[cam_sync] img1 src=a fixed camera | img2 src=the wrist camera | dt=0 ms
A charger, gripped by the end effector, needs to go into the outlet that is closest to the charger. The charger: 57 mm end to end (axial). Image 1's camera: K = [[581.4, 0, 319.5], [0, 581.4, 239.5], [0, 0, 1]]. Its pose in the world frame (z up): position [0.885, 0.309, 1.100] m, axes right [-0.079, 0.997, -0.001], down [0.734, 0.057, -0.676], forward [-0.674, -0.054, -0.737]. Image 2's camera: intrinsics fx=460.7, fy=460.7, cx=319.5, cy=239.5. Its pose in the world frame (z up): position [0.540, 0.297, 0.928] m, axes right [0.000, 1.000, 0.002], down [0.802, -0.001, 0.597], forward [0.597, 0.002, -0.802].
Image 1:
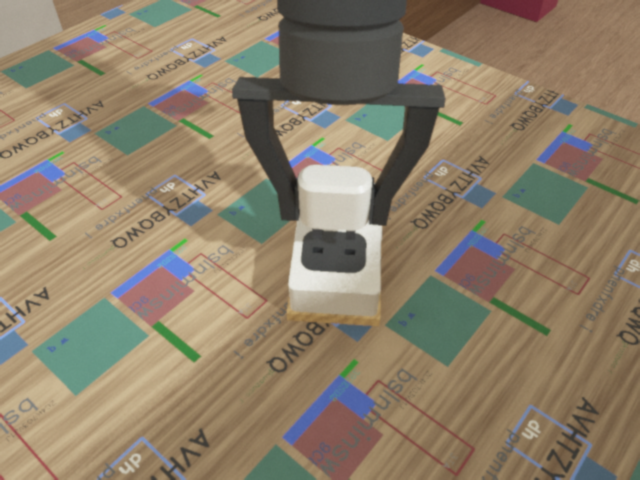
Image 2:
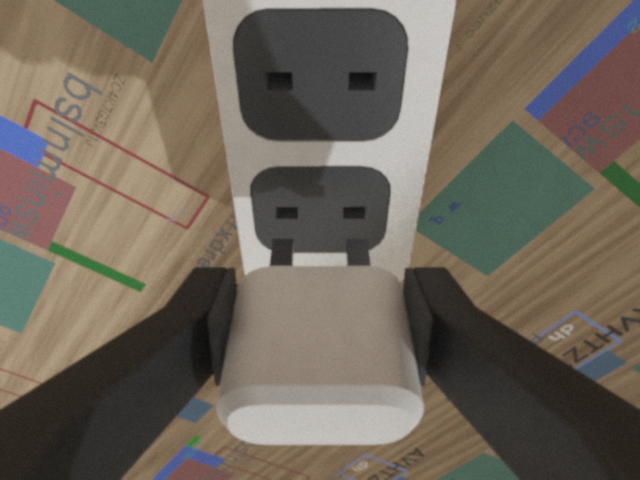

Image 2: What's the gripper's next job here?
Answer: It's lined up and straight, so push it straight in.
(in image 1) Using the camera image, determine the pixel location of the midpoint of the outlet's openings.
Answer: (333, 251)
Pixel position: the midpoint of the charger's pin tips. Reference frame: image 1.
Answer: (333, 237)
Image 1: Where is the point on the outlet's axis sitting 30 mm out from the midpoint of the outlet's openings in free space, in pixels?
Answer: (334, 222)
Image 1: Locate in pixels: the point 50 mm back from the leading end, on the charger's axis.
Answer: (334, 184)
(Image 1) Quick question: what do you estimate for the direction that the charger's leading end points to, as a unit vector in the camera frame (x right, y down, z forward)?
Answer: [0.01, 0.62, 0.79]
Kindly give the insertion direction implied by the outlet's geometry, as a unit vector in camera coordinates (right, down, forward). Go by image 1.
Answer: [0.01, 0.62, 0.78]
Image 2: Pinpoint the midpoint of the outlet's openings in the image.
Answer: (320, 212)
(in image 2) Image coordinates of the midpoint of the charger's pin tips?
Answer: (319, 242)
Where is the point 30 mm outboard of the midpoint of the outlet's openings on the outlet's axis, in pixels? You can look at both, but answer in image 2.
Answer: (320, 279)
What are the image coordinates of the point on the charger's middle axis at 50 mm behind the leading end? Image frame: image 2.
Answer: (319, 393)
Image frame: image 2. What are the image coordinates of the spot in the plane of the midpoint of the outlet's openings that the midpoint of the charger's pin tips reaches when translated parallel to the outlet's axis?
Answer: (319, 212)
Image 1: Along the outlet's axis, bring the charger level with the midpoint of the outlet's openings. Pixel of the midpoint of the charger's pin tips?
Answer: (333, 250)
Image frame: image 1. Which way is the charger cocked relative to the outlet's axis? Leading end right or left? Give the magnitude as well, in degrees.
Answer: 0°
